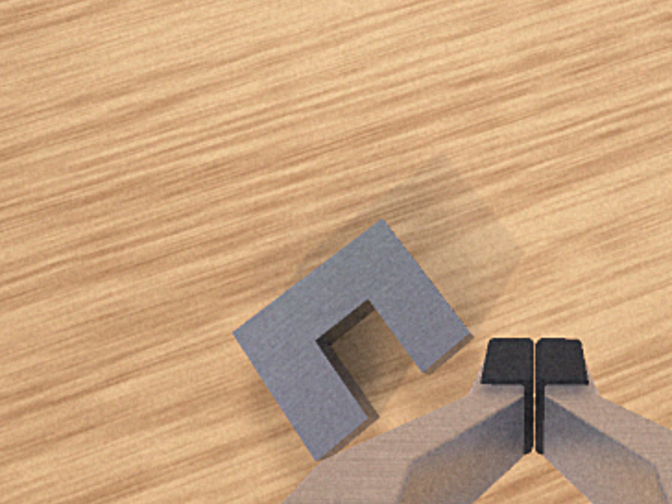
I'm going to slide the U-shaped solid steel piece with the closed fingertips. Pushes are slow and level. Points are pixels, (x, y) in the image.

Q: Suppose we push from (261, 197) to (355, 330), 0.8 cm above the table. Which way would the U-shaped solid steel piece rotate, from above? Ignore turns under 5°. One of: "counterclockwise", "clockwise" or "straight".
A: straight
